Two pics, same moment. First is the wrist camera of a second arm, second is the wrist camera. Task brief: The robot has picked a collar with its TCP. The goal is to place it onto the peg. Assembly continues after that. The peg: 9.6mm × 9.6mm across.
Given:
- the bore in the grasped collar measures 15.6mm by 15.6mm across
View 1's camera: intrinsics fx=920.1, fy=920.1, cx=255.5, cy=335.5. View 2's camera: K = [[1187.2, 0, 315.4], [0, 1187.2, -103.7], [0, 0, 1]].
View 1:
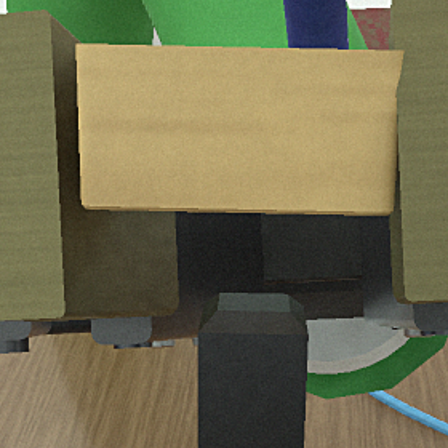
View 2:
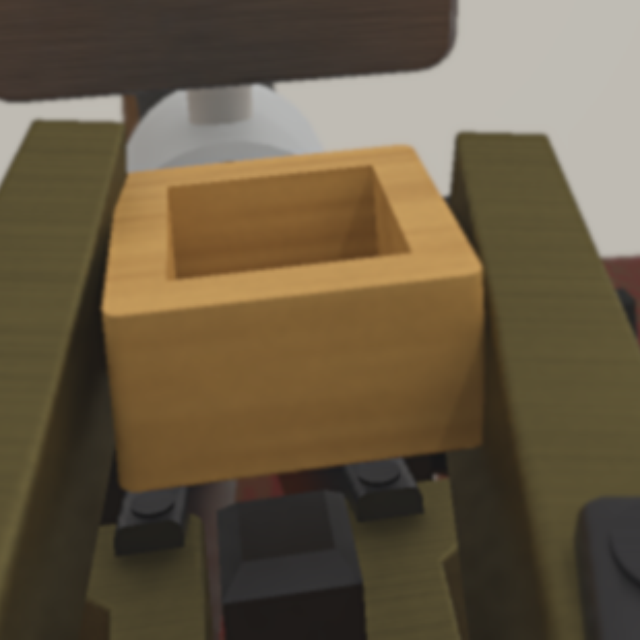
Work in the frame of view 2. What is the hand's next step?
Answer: It's lined up and straight, so slide it straight on.
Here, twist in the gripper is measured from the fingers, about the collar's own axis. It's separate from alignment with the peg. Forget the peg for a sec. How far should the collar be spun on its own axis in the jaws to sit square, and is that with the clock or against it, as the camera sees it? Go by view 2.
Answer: 6 degrees with the clock
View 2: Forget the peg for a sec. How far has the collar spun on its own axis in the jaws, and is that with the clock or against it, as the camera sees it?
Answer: 6 degrees against the clock
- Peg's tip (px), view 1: (253, 301)
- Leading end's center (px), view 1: (240, 191)
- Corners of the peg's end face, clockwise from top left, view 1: (220, 292), (288, 294), (290, 311), (217, 310)
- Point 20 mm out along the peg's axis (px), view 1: (259, 72)
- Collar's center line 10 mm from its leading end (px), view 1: (242, 69)
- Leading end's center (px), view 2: (291, 372)
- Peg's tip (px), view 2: (284, 524)
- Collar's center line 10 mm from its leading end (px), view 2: (281, 239)
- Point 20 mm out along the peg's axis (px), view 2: (264, 257)
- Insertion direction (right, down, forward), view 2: [0.07, 0.99, 0.15]
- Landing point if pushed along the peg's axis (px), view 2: (300, 503)
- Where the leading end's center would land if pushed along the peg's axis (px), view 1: (238, 307)
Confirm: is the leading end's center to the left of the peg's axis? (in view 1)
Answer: Yes
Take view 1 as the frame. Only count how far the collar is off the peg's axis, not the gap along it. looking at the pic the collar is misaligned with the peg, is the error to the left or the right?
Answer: to the left
